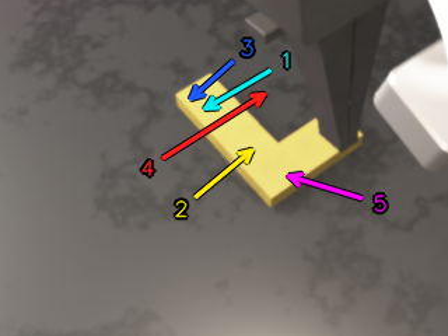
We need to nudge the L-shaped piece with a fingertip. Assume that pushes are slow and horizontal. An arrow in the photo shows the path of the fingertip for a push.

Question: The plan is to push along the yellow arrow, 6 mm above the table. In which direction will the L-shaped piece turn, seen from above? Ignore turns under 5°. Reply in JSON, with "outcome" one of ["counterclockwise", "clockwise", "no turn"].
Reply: {"outcome": "no turn"}
